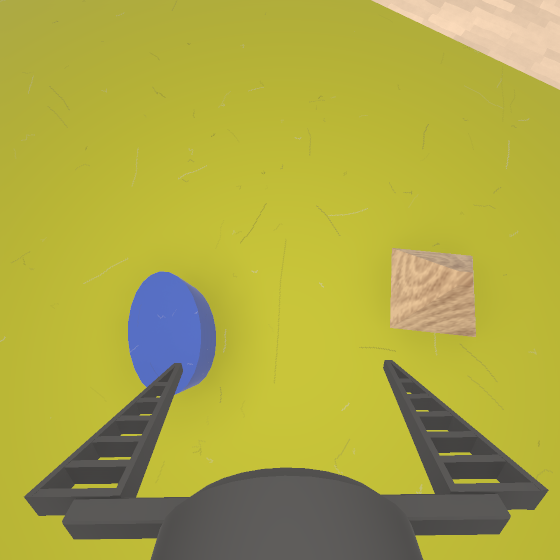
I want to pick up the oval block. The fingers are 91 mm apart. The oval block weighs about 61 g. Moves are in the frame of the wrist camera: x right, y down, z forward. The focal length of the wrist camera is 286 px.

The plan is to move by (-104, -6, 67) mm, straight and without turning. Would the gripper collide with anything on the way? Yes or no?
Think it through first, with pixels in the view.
Path of the gripper's tip: (282, 365) to (130, 326)
Height above the table: 52 mm to -11 mm
After 31 mm, a finger hits the oval block at (139, 357).
Answer: Yes
